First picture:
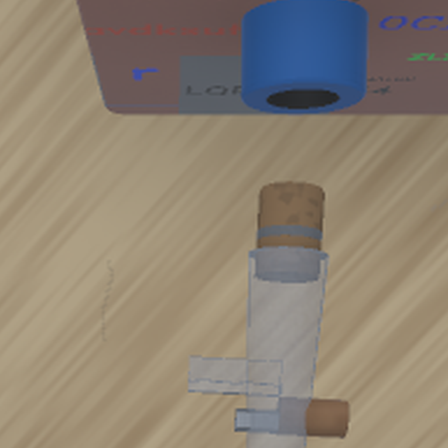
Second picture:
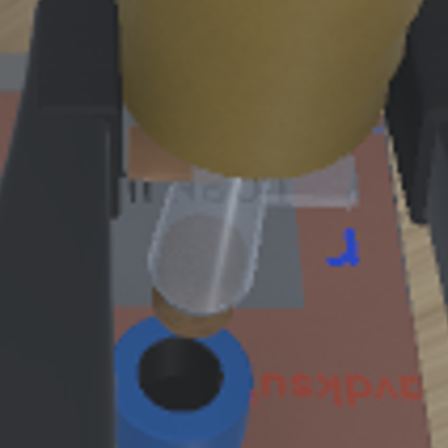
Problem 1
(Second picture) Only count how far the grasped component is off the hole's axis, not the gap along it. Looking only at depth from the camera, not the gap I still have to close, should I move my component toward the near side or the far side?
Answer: Toward the near side.
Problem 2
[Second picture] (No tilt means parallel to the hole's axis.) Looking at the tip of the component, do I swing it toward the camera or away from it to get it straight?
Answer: Toward
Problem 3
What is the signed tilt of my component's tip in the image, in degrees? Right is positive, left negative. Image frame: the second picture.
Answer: -4°
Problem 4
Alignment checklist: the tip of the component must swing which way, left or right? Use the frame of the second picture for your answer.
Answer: right
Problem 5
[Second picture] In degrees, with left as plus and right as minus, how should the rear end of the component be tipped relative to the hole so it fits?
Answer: +4°
